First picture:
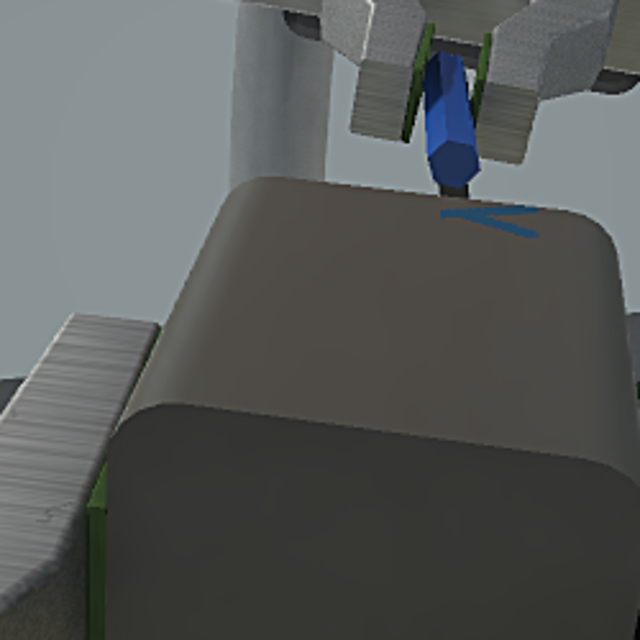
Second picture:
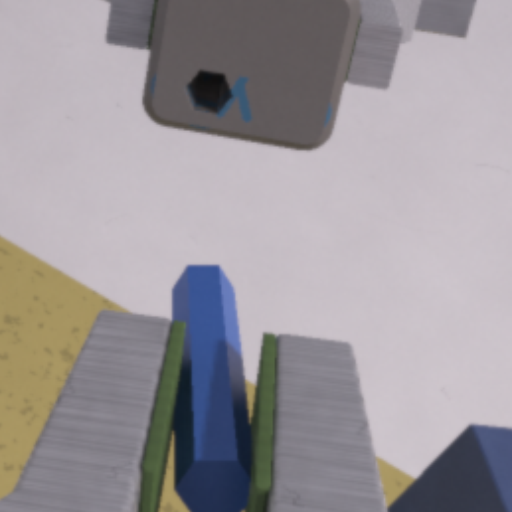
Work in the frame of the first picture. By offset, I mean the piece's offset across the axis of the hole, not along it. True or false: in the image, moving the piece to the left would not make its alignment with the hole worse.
False

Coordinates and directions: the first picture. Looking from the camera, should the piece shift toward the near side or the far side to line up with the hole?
Near side

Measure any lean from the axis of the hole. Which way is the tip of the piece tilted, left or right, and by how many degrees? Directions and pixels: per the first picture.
Right, 5 degrees
